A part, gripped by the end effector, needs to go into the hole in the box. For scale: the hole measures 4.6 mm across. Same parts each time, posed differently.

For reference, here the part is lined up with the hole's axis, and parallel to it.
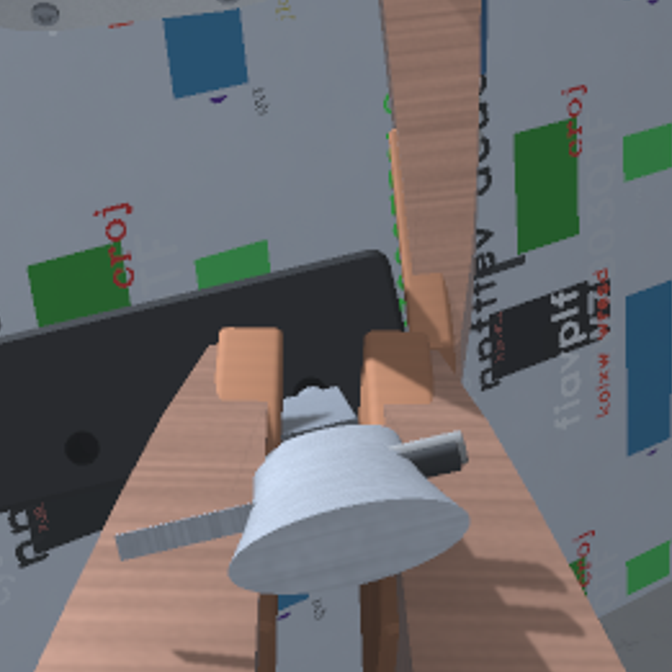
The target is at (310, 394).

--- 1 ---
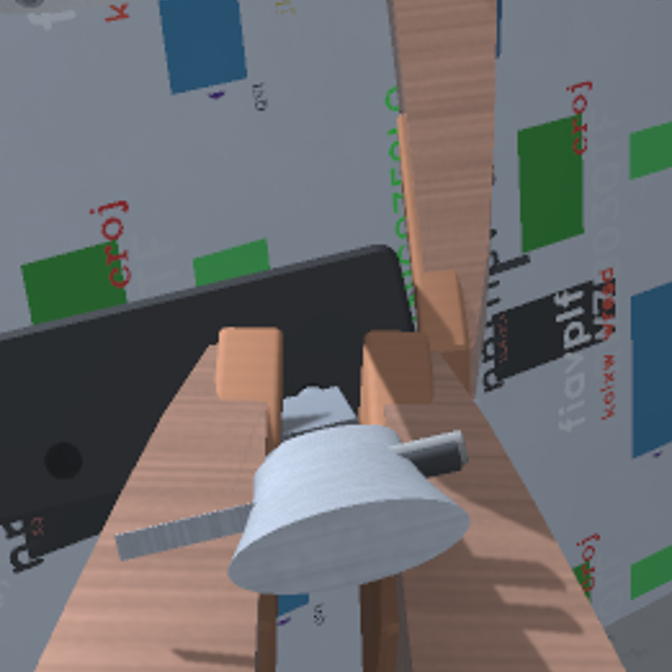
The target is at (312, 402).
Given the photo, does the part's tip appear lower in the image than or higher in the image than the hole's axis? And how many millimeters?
0.0 mm
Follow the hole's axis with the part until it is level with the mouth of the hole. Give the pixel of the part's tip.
(312, 402)
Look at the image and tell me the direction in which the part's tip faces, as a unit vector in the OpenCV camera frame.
[-0.01, -0.07, 1.00]

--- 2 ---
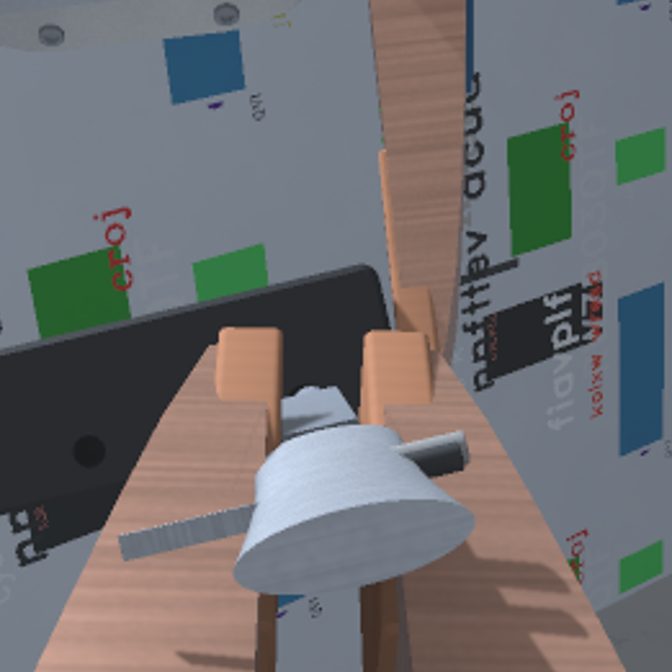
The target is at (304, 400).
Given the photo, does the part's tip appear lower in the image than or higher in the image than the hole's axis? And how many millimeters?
higher, 1.7 mm
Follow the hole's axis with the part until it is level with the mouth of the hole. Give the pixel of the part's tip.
(307, 389)
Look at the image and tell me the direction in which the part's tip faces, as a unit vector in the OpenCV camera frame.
[-0.02, -0.07, 1.00]

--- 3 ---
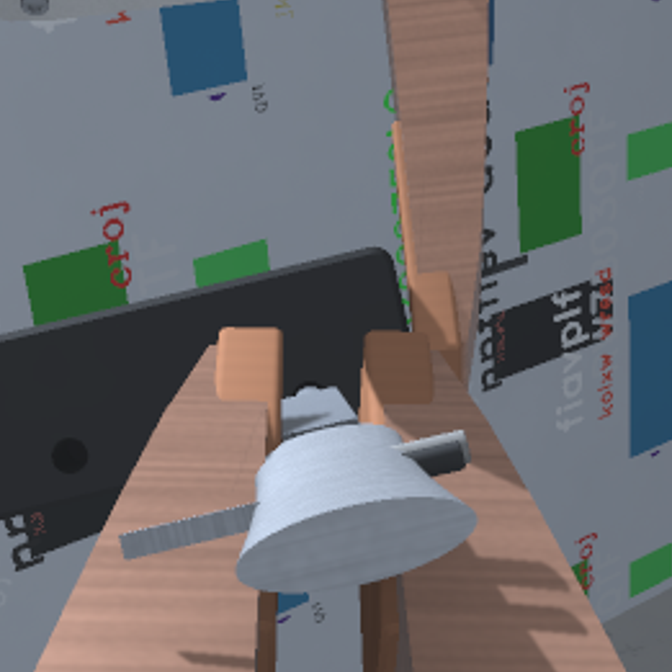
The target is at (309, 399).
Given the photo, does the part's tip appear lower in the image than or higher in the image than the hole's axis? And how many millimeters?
0.0 mm
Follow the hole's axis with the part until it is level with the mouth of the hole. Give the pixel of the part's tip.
(309, 399)
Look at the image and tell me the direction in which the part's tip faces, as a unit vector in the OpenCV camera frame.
[-0.02, -0.07, 1.00]

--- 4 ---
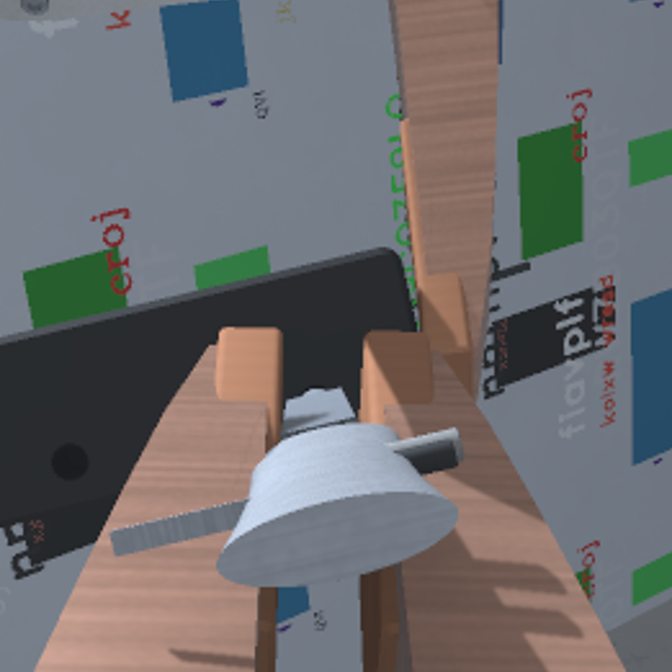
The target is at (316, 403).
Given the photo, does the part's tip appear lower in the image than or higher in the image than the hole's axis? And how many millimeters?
higher, 0.1 mm
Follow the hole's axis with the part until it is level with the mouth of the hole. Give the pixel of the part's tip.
(316, 403)
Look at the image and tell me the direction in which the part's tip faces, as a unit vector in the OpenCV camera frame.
[0.00, -0.06, 1.00]

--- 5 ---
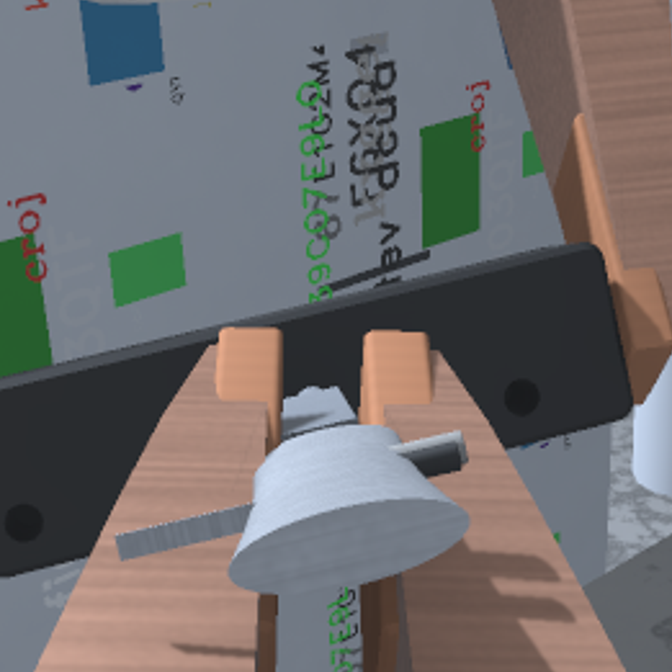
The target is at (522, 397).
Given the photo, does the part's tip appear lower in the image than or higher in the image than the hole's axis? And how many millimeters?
lower, 0.4 mm
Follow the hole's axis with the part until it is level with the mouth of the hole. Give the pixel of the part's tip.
(311, 402)
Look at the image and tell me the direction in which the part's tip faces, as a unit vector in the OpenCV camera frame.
[-0.01, -0.07, 1.00]

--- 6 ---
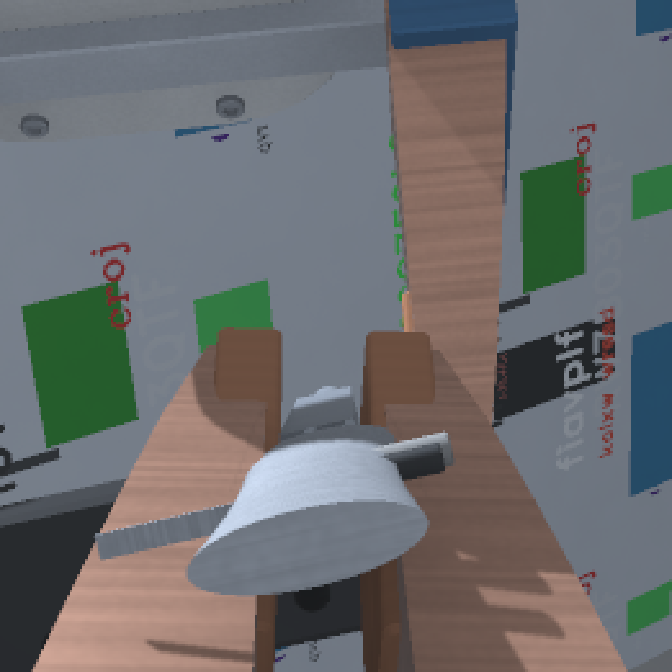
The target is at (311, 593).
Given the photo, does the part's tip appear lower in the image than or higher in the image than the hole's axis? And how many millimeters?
higher, 23.5 mm
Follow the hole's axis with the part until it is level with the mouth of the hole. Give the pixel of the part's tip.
(329, 403)
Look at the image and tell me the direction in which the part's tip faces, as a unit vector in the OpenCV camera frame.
[0.03, -0.07, 1.00]

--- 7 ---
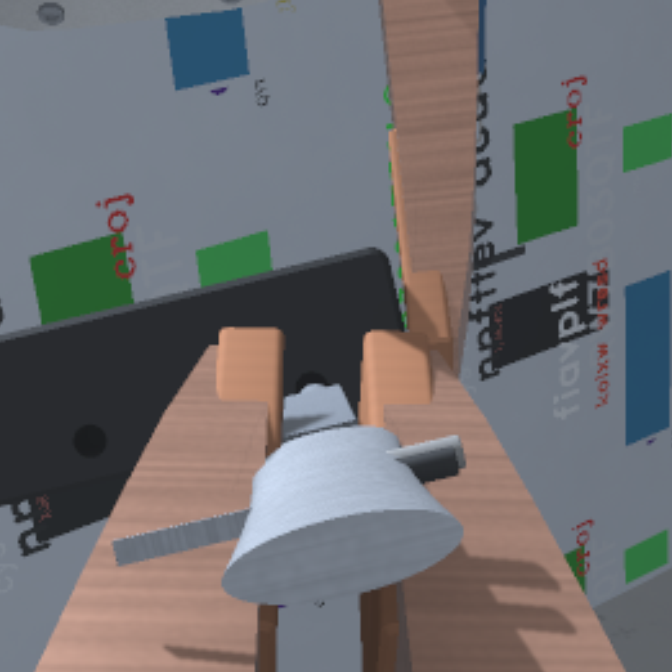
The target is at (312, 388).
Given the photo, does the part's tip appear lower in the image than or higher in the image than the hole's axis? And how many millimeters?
higher, 0.1 mm
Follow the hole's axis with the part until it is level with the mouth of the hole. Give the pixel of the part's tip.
(312, 388)
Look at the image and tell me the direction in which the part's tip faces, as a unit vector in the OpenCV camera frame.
[-0.01, -0.08, 1.00]
